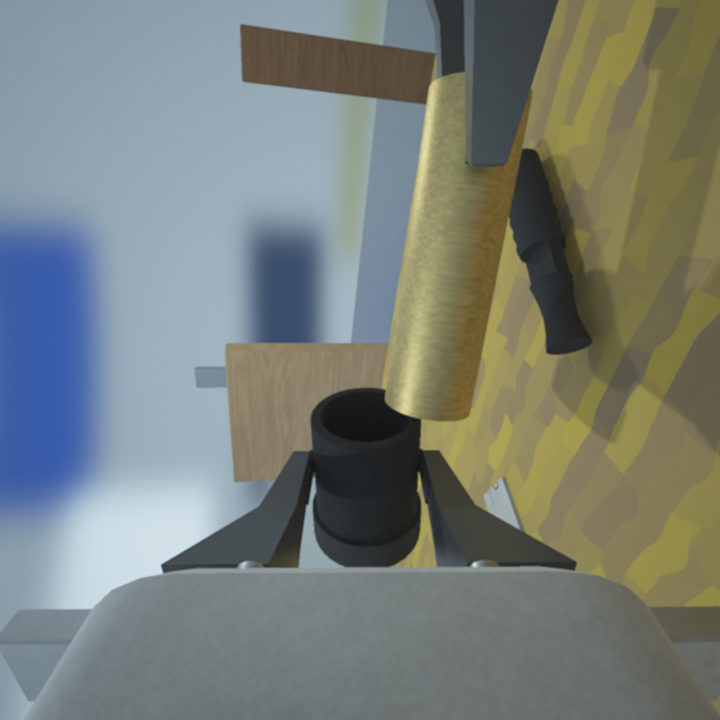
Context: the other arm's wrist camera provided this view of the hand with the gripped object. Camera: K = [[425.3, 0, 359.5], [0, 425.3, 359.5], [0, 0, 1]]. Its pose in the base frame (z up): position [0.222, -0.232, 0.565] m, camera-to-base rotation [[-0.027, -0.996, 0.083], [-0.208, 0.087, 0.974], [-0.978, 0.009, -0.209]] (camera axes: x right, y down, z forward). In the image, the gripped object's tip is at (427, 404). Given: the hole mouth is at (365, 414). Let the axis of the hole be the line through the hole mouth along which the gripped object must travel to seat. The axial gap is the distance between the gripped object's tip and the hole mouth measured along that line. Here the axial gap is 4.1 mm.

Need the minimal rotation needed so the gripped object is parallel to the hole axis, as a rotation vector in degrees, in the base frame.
[-4, -9, -10]
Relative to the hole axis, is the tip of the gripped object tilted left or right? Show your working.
Tip at (427, 404)
50 mm back along its center line: (460, 208)
If it were straight, that would be at (439, 207)
The difference has a component of 25.8 px right
At about 4.46 px/mm, that's 25.8 / 4.46 = 5.8 mm
Its back end leans asin(5.8 / 50) = 7° that way, so its tip points left
Final answer: Left
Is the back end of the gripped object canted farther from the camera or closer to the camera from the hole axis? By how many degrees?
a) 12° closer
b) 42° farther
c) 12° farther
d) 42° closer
c
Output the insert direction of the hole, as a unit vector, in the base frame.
[-0.86, 0.50, -0.10]
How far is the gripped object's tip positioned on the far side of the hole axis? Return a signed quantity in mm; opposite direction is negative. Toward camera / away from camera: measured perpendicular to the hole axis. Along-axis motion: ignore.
-0.5
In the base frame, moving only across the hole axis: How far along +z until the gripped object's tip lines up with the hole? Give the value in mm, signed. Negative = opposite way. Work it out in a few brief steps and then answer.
Move right ≈ -16.5 mm, along [-0.06, -0.29, -0.96]
Move farther from the camera ≈ 0.5 mm, along [0.51, 0.81, -0.28]
z: -16.5 × -0.96 + 0.5 × -0.28 = 15.7 mm
Final answer: 15.7
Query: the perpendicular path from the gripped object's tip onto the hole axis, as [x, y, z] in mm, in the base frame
[1.2, 5.2, 15.6]
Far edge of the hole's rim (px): (368, 391)
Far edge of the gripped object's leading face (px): (423, 391)
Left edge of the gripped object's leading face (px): (384, 398)
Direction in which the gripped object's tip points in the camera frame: [-0.12, 0.96, 0.24]
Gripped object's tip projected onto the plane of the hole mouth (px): (426, 417)
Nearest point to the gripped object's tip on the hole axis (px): (365, 401)
